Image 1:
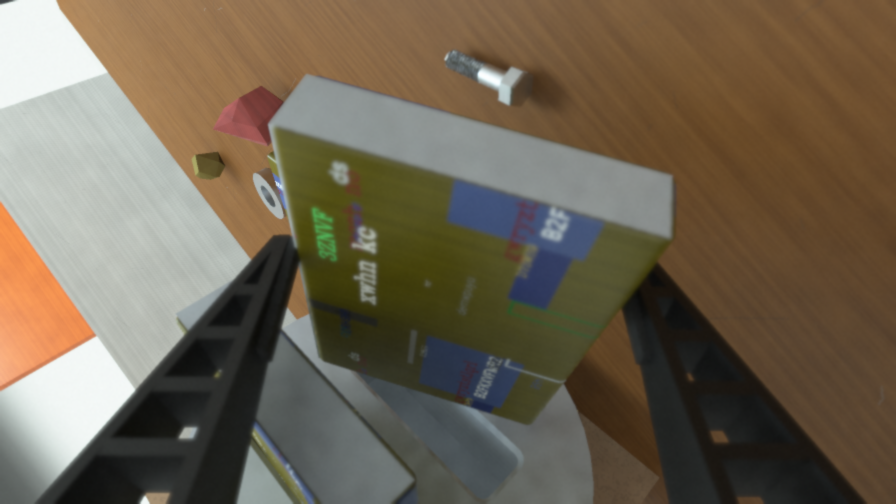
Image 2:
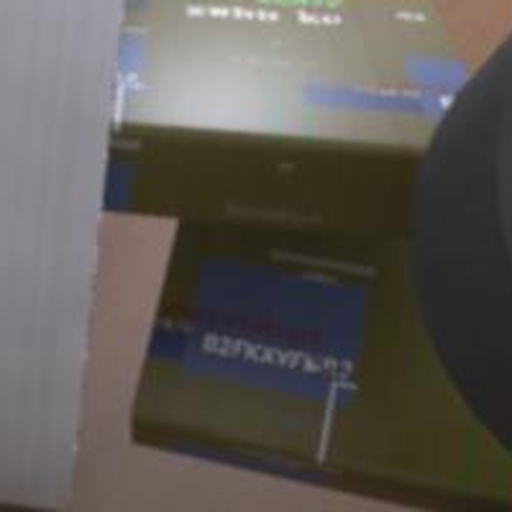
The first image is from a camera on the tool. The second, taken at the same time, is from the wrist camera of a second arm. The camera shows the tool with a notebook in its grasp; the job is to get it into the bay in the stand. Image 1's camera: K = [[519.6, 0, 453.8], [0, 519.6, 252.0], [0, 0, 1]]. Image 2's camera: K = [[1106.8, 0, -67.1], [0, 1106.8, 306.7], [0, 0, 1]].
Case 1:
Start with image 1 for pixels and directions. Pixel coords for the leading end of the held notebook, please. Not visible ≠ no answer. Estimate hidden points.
[431, 369]

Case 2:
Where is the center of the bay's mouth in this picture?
[424, 402]

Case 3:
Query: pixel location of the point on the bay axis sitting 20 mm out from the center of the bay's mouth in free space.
[421, 373]

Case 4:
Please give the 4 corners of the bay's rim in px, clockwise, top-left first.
[338, 352], [377, 324], [522, 458], [483, 501]

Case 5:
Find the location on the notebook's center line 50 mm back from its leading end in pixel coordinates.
[448, 291]

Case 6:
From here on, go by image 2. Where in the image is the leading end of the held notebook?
[167, 278]

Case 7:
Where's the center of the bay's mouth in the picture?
[97, 254]

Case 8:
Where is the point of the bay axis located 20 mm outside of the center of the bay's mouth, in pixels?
[190, 263]

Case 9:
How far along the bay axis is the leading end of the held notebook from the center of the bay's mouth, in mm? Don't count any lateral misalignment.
15.7 mm

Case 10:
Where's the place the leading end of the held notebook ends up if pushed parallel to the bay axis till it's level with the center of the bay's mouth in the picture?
[95, 270]

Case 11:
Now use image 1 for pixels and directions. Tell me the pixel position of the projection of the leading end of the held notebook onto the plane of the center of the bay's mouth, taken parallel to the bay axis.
[432, 391]

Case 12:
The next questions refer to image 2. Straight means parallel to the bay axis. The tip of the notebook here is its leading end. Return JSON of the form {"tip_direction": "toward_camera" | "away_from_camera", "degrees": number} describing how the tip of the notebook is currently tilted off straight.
{"tip_direction": "away_from_camera", "degrees": 7.9}

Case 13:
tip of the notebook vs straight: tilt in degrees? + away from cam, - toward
+7.9°

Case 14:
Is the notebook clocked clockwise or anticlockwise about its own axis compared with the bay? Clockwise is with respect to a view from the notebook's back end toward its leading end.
Anticlockwise

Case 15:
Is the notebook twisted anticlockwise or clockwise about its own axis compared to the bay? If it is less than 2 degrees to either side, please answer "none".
Anticlockwise

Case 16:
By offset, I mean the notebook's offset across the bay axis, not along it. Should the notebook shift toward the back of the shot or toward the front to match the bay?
Toward the front

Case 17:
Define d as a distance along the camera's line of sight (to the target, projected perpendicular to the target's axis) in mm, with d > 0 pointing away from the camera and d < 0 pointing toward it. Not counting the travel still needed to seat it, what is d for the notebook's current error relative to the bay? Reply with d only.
3.3

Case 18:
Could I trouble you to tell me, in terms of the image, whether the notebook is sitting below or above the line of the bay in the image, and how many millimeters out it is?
Below, 3.6 mm

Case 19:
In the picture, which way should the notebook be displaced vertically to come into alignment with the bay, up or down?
Up

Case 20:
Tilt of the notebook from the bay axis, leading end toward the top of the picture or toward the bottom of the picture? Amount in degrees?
Up, 5.0 degrees

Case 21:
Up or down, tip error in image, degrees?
Up 5.0°

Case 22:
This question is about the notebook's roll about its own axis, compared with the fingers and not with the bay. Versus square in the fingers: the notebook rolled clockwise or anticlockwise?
Clockwise

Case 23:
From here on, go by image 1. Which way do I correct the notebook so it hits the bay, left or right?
left

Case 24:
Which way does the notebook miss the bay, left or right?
right

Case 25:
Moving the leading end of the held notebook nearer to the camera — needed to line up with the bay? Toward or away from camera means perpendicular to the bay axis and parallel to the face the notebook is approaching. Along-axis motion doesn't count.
Yes

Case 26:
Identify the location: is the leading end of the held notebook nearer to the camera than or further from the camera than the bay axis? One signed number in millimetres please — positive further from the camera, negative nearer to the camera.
3.7

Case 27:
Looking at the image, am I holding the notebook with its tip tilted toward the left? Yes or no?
Yes

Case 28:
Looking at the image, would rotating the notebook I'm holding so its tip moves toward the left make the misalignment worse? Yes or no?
Yes
